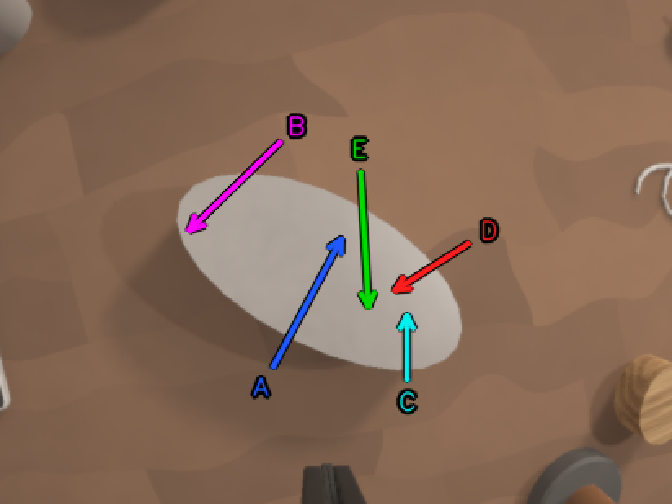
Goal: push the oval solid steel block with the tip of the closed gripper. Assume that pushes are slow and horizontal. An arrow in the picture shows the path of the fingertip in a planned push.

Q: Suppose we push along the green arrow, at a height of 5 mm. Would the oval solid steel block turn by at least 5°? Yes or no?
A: Yes
